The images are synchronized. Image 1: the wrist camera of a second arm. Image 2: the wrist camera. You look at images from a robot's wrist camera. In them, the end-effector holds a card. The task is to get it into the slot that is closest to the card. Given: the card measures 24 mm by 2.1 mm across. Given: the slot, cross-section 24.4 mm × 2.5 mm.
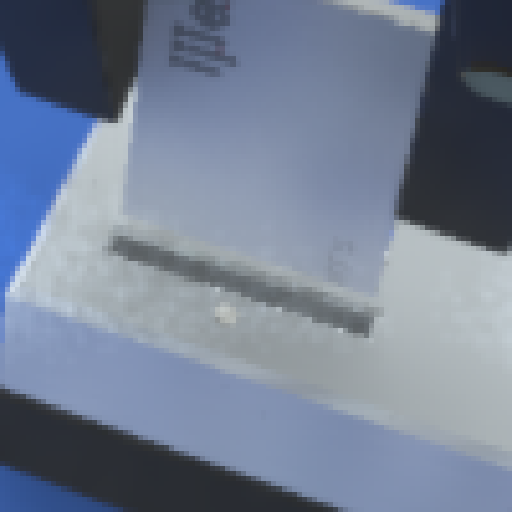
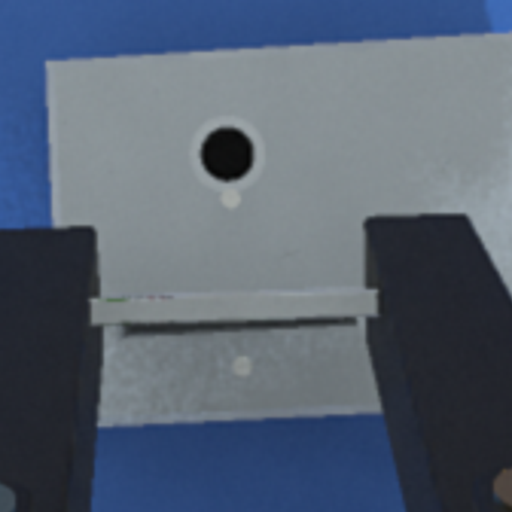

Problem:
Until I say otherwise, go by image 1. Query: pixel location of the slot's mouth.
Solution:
(240, 280)

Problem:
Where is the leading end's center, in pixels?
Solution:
(248, 248)

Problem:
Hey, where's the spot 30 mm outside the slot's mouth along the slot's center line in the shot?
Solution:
(293, 41)

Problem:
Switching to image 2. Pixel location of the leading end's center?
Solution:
(236, 301)

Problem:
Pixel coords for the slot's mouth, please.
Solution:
(239, 318)

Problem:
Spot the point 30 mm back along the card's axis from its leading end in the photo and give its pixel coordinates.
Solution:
(233, 307)

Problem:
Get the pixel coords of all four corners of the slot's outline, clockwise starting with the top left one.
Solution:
(121, 312), (355, 299), (358, 325), (122, 337)

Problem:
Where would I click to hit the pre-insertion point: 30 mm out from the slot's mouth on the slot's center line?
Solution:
(242, 328)

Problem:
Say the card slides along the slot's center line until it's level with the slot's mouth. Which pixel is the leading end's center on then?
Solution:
(236, 301)

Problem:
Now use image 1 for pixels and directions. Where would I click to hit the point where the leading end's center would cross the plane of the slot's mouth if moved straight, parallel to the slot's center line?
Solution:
(244, 266)

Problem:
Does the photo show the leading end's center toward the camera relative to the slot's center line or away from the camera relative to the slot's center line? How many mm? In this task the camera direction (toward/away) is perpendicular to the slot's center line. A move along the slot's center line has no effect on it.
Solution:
away, 1.8 mm

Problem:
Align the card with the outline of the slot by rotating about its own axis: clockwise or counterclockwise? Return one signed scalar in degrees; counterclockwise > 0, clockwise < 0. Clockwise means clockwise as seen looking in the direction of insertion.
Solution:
1
